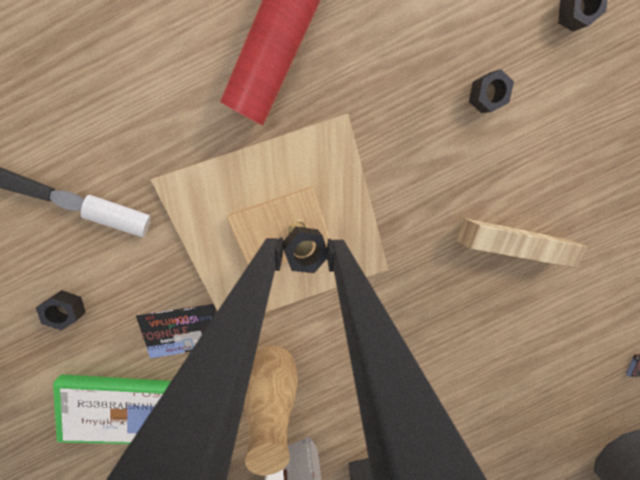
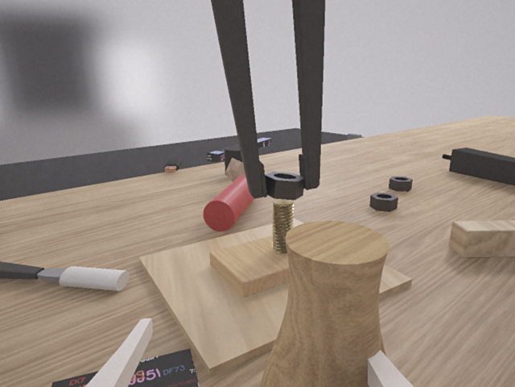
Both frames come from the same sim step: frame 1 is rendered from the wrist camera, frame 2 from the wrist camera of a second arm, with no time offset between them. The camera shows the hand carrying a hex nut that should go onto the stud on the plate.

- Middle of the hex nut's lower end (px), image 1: x=303, y=246
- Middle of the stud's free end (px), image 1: x=301, y=246
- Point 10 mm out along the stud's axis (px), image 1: x=303, y=253
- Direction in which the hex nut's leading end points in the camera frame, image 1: [-0.23, -0.32, 0.92]
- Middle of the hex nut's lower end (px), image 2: x=282, y=194
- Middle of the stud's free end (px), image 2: x=282, y=201
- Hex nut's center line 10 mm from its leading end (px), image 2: x=284, y=176
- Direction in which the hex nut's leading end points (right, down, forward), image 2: [-0.09, 0.96, 0.28]
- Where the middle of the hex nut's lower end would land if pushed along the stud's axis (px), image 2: x=282, y=200
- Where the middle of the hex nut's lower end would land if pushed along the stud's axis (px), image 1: x=302, y=243
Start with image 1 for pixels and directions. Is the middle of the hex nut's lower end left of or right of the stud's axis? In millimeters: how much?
Right, 0.6 mm
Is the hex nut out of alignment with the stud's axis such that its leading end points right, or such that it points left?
Left
